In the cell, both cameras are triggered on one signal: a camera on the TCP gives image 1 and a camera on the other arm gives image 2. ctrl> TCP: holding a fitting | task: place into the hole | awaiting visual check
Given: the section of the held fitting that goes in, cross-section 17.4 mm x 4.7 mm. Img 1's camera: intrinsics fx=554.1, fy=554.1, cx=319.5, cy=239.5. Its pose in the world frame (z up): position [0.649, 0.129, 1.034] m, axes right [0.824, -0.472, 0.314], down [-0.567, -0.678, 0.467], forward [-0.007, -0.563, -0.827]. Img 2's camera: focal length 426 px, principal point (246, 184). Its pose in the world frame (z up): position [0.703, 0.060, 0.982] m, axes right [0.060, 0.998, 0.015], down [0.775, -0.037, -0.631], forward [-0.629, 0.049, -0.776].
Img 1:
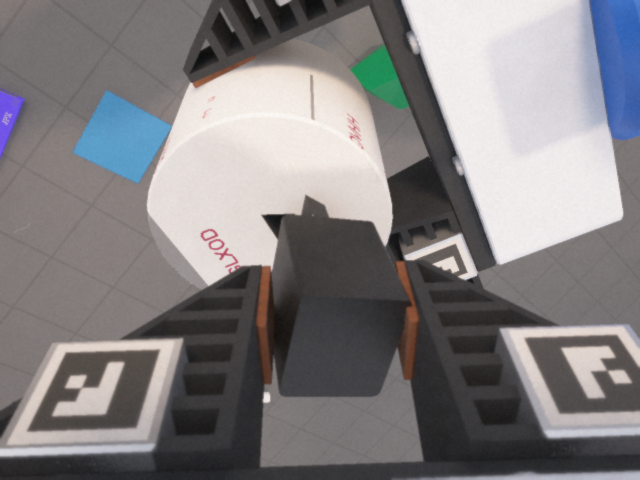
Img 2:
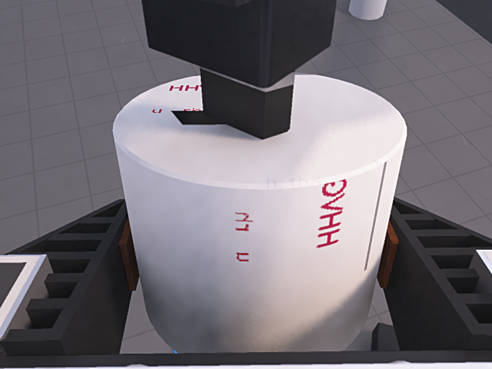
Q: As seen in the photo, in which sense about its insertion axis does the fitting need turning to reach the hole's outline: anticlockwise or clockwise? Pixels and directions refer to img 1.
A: anticlockwise
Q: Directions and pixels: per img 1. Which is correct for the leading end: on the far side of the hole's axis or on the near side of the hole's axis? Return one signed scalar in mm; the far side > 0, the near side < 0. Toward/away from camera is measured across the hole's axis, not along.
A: -5
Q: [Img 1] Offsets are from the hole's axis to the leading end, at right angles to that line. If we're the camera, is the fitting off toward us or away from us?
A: toward us
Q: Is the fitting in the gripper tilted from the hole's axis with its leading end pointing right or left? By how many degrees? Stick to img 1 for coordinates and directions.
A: 8.4 deg left
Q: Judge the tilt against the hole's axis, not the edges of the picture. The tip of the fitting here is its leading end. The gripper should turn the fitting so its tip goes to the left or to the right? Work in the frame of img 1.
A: So the tip goes to the right.
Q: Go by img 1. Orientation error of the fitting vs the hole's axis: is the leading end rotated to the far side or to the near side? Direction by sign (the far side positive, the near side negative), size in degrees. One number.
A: 4.8
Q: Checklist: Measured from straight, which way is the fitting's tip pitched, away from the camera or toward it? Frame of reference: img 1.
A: The tip is pitched 4.8° away from the camera.
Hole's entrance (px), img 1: (295, 241)
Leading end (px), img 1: (308, 227)
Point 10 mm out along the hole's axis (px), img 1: (295, 271)
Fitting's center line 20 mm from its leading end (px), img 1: (324, 283)
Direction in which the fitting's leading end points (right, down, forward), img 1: [-0.17, -0.55, 0.81]
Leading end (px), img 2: (240, 121)
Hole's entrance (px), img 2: (223, 117)
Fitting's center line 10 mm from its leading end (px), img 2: (240, 68)
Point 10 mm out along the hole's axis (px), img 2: (221, 63)
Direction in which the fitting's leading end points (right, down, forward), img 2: [0.00, 0.75, 0.66]
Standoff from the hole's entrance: 1 mm
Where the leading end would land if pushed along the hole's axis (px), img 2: (240, 127)
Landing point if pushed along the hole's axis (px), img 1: (308, 224)
